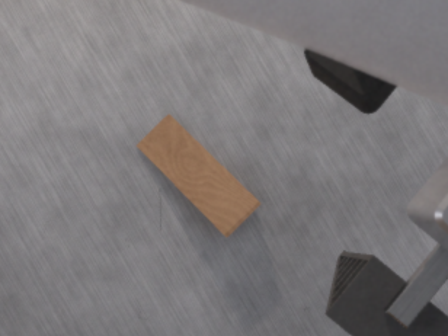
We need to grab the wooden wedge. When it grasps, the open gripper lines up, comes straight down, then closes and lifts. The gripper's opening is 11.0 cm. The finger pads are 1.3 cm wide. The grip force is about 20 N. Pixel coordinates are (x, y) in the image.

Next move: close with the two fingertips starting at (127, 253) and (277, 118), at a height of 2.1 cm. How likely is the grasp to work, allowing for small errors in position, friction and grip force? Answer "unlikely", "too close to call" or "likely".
likely
